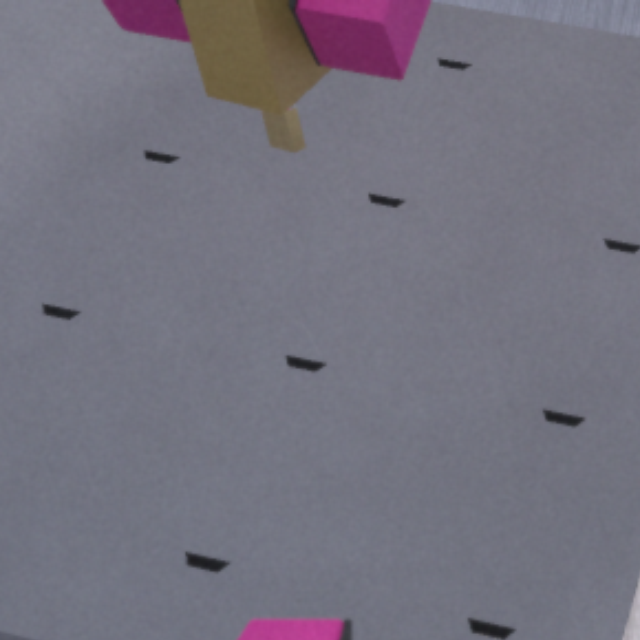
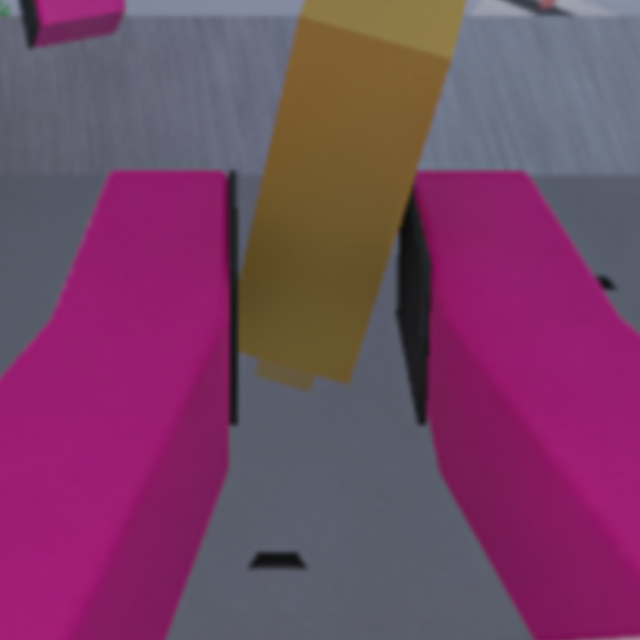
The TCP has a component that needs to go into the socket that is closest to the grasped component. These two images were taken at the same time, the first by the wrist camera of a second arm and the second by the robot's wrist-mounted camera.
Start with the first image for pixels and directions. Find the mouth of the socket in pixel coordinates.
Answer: (304, 364)

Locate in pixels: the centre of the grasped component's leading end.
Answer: (285, 147)

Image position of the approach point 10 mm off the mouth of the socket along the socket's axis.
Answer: (296, 302)

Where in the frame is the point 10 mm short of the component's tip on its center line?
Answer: (264, 62)

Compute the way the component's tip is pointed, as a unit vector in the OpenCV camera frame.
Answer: [0.11, 0.65, 0.75]

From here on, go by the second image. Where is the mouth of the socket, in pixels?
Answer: (277, 559)

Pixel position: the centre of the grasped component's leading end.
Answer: (284, 378)

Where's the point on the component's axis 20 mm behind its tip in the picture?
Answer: (328, 216)

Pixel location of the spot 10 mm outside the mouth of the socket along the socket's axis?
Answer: (279, 498)

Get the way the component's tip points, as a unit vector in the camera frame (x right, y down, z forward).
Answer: [-0.13, 0.67, 0.73]

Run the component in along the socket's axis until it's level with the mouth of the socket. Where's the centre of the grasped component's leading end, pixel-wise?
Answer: (277, 579)

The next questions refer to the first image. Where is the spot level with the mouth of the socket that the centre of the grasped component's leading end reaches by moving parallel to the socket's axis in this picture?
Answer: (310, 352)

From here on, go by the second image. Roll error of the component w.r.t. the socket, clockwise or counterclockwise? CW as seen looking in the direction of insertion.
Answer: clockwise

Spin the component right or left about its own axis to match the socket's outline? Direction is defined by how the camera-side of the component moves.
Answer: right

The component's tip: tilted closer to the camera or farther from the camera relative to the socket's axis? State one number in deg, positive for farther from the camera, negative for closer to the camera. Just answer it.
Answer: 1

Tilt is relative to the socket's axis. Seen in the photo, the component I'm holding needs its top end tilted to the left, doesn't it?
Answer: Yes

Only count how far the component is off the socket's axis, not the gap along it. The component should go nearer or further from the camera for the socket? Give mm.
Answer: Further, 2.0 mm.
